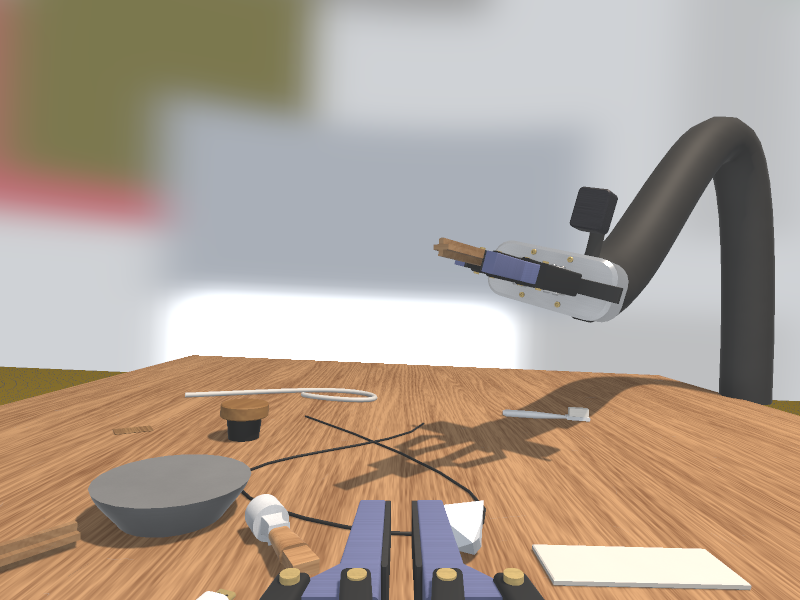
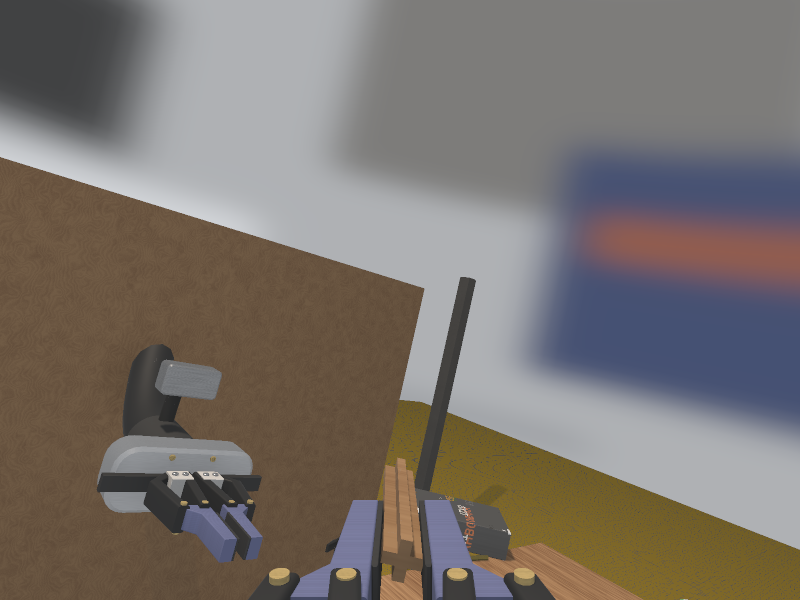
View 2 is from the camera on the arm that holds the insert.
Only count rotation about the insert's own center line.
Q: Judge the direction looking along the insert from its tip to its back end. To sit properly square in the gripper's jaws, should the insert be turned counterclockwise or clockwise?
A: clockwise
